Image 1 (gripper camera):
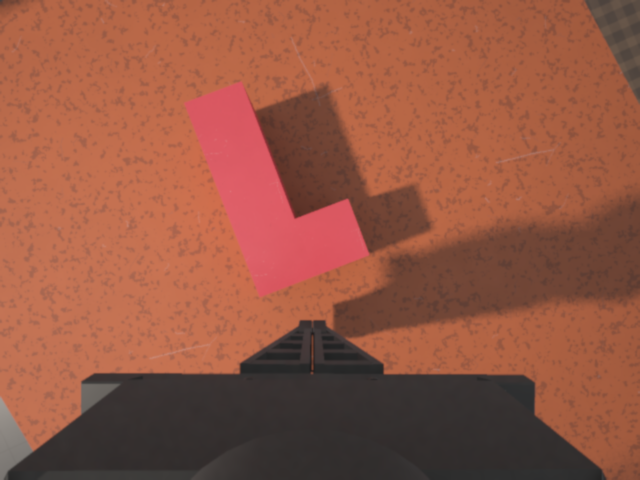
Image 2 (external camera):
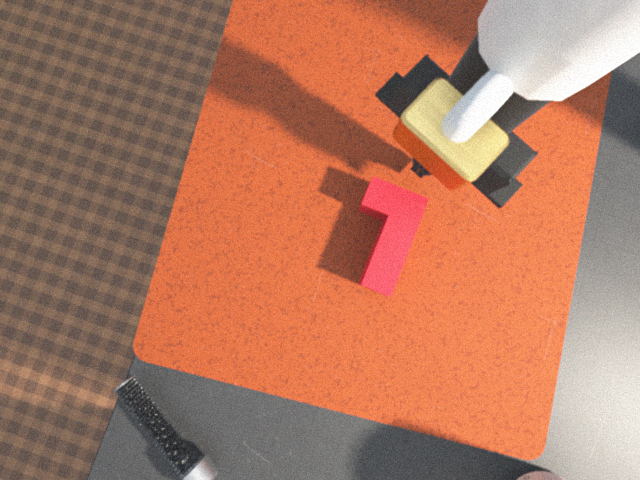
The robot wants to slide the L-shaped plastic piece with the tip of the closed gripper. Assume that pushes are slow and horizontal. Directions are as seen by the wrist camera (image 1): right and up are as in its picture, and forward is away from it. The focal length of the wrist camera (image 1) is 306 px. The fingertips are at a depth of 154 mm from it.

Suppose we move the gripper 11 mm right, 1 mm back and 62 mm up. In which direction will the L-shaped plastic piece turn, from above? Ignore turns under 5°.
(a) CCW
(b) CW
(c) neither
a

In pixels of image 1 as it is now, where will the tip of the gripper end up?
(334, 214)

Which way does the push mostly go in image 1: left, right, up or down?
up

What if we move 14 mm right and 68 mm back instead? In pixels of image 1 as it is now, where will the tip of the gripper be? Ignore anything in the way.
(355, 415)
